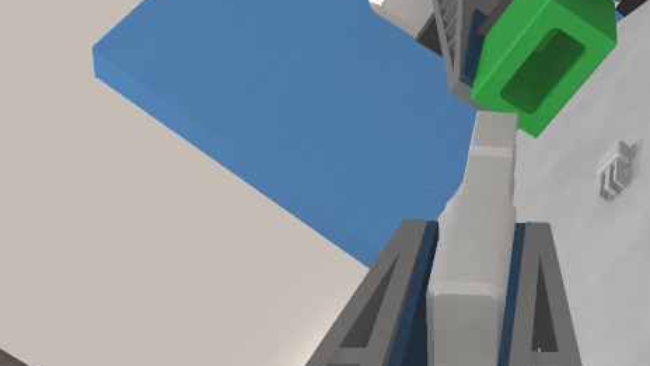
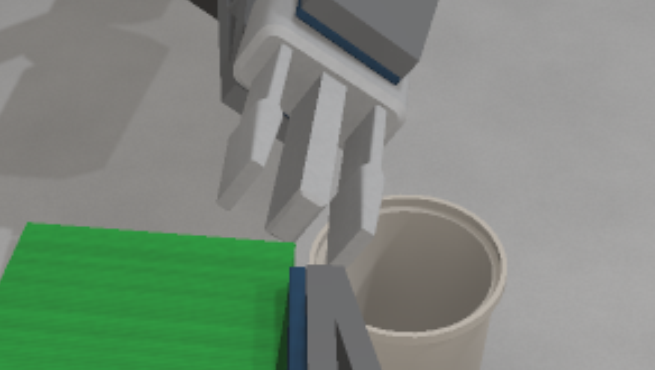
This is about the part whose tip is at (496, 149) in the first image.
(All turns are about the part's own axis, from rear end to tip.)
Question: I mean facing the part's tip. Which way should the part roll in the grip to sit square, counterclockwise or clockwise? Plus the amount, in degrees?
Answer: clockwise, 3 deg

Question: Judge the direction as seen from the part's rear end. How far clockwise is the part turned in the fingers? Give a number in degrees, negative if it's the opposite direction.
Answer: 3

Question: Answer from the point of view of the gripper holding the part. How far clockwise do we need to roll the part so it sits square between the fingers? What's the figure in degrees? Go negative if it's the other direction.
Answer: -3

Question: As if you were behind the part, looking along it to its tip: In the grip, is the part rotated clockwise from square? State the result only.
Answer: yes
